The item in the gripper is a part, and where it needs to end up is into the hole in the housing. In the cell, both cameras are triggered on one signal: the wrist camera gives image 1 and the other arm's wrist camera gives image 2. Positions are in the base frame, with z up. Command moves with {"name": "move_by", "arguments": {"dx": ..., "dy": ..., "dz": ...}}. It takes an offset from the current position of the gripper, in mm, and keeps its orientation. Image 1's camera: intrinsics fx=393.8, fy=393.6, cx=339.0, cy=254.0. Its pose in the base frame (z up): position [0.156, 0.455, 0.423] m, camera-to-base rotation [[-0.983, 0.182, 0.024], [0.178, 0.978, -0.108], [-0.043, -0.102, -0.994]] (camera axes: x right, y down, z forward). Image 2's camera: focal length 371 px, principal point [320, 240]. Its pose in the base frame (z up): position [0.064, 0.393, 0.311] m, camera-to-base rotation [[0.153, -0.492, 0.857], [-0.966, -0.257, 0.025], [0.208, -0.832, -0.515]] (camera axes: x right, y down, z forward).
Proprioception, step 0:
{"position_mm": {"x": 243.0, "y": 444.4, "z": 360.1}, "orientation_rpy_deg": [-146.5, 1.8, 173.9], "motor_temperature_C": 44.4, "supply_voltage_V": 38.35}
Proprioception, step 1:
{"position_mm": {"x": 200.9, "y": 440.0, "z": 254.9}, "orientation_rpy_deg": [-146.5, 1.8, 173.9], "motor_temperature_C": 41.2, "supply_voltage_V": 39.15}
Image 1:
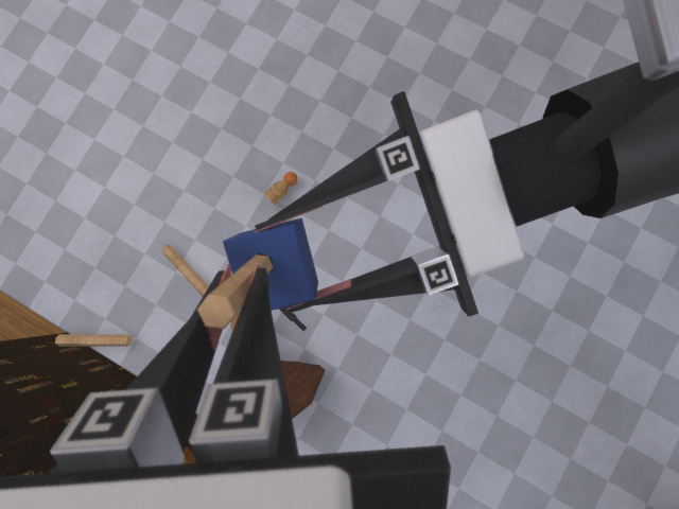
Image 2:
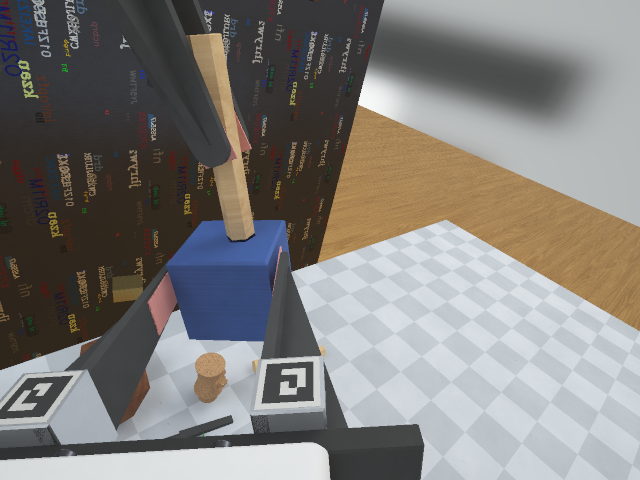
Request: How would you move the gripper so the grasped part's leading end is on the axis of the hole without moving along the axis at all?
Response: {"name": "move_by", "arguments": {"dx": 0.0, "dy": 0.0, "dz": 0.0}}
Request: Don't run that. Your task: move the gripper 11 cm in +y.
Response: {"name": "move_by", "arguments": {"dx": 0.0, "dy": 110.0, "dz": 0.0}}
